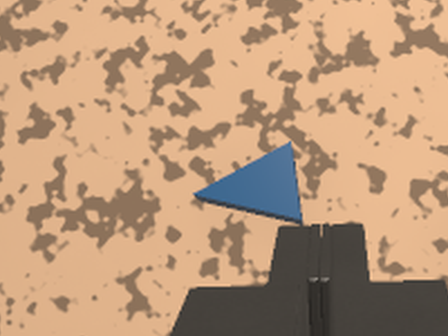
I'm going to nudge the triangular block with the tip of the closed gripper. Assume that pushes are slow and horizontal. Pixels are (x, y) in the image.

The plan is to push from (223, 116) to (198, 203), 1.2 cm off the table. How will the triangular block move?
It slides, and turns counterclockwise by about 35° (seen from above).
